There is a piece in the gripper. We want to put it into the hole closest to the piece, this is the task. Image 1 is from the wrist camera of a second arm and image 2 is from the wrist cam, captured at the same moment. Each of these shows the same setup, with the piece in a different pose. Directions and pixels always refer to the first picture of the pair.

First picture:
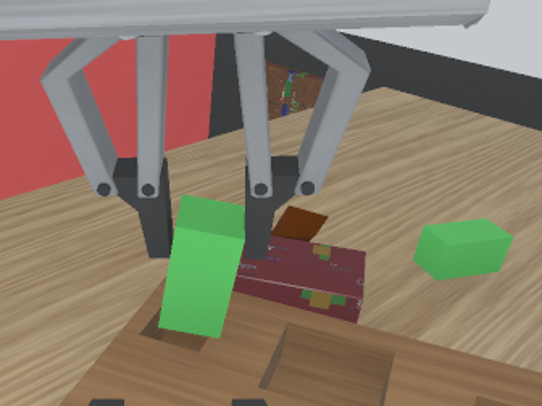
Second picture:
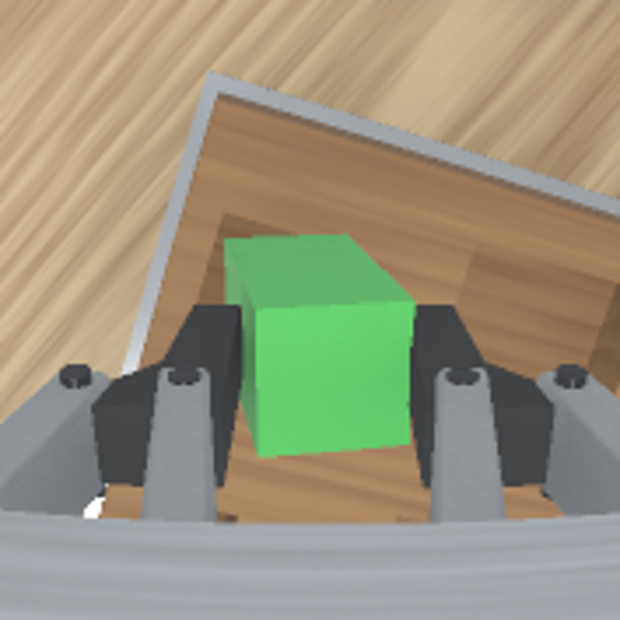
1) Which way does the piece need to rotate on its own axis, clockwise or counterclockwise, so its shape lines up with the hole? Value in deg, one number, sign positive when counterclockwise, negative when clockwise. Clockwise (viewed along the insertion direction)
-17
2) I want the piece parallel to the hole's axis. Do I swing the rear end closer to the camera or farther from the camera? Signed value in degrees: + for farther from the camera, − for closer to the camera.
2
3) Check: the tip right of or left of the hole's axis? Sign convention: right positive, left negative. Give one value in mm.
4
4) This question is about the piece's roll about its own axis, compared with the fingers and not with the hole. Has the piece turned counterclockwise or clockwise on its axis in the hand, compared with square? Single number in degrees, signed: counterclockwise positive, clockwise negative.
0
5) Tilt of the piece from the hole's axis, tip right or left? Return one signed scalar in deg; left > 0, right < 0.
6

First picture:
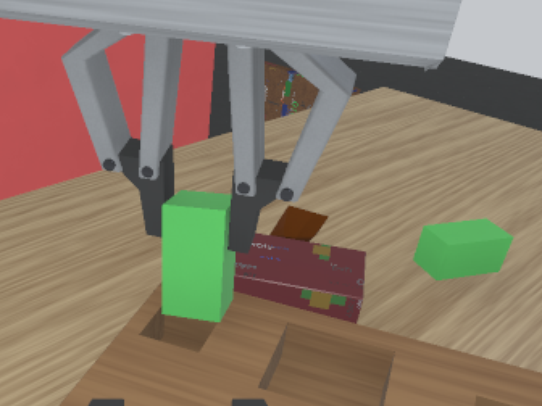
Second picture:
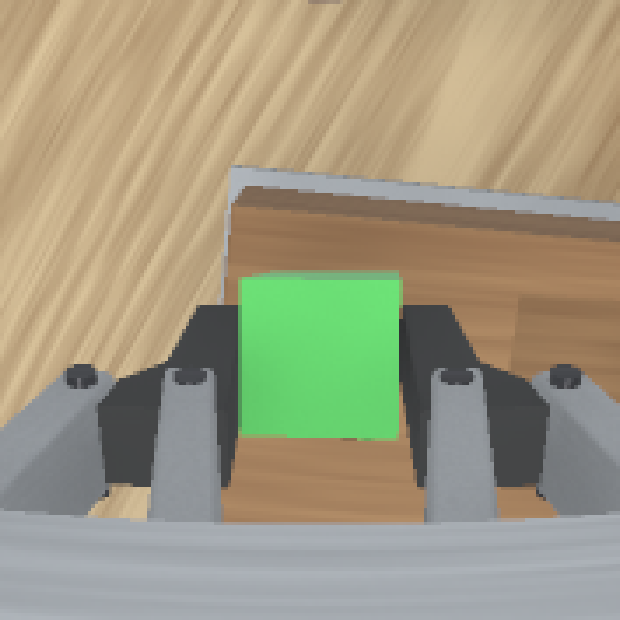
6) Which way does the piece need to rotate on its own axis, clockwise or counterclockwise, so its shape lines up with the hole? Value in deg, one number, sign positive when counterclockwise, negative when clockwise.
-6
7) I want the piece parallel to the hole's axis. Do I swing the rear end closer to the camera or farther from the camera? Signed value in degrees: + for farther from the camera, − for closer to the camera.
-11
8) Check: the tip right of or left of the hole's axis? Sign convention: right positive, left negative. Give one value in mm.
7
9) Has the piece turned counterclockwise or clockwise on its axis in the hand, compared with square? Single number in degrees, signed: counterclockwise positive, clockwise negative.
0
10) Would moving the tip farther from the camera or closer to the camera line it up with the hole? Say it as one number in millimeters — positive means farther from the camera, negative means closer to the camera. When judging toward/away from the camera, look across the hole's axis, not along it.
-10
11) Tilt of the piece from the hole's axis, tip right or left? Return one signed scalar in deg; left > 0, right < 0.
-2
